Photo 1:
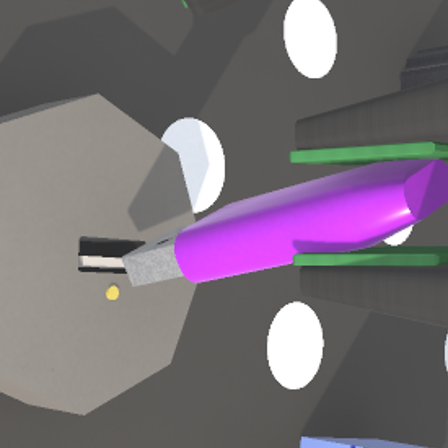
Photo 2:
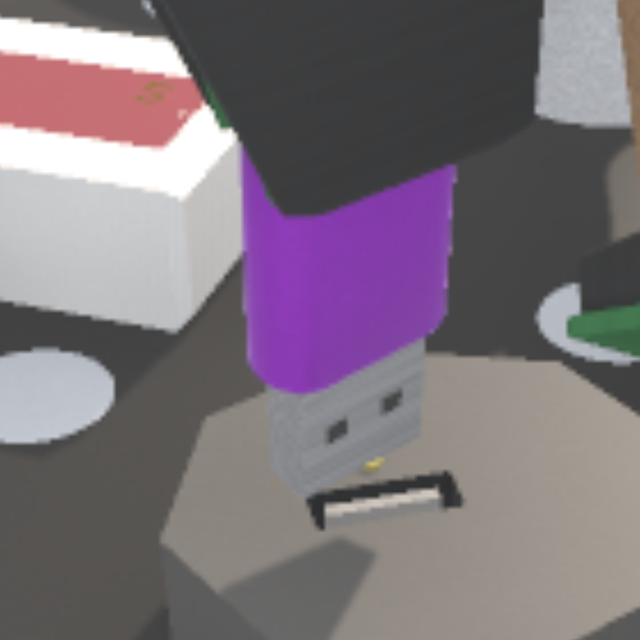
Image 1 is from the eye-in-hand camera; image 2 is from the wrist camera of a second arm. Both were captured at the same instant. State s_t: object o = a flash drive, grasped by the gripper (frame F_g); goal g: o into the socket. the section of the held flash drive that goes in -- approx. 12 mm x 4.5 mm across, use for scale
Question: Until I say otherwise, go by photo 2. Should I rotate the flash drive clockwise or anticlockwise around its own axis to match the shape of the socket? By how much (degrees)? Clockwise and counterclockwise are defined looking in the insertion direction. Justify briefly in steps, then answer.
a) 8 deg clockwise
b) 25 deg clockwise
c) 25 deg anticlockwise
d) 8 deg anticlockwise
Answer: Across its tip, its midline runs from [285, 485] to [404, 421]
Matched to the socket, that would run from [271, 464] to [418, 441]
So it's rolled about 25° anticlockwise
So: b
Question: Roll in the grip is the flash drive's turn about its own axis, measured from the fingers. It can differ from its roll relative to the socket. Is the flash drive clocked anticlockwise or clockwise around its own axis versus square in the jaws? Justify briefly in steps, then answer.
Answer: Across its tip, its midline runs from [285, 485] to [404, 421]
Square in the fingers, that would run from [274, 470] to [416, 436]
So it's rolled about 19° anticlockwise
So: anticlockwise
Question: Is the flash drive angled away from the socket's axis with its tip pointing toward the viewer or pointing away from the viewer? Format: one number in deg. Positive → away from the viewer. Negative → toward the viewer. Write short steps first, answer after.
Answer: Tip at [345, 453]
20 mm back along its center line: [348, 253]
If it were straight, that would be at [337, 228]
The difference has a component of 22.4 px toward the viewer
At about 6.98 px/mm, that's 22.4 / 6.98 = 3.2 mm
Its tail end leans asin(3.2 / 20) = 9° that way, so its tip points away from the viewer
So: 9
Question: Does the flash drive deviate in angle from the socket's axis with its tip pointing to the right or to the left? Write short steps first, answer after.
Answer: Tip at [345, 453]
20 mm back along its center line: [348, 253]
If it were straight, that would be at [337, 228]
The difference has a component of 10.6 px to the right
At about 13.83 px/mm, that's 10.6 / 13.83 = 0.8 mm
Its tail end leans asin(0.8 / 20) = 2° that way, so its tip points to the left
So: left
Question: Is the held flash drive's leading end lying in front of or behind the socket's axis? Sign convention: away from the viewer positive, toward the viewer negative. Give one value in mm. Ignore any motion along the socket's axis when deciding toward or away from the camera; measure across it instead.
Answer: -0.7
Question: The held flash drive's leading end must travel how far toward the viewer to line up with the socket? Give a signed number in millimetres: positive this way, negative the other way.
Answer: -0.7
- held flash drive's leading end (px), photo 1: [154, 256]
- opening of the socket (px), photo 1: [113, 255]
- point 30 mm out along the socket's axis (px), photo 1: [270, 256]
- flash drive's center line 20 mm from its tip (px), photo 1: [257, 231]
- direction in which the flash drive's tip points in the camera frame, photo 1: [-0.68, 0.21, 0.70]
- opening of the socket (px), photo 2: [384, 500]
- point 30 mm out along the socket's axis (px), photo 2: [378, 163]
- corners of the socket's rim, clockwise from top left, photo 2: [303, 494], [450, 470], [466, 505], [317, 530]
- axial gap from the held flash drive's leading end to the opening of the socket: 5.3 mm
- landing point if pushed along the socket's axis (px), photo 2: [347, 506]
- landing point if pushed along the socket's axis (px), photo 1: [129, 256]
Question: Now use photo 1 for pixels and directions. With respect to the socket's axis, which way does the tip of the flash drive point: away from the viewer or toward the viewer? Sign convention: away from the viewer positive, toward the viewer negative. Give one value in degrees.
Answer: 0
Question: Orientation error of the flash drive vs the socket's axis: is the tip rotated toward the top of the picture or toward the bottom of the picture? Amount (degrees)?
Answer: down, 9 deg
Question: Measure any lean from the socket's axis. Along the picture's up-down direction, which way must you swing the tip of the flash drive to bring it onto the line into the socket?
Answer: Upward
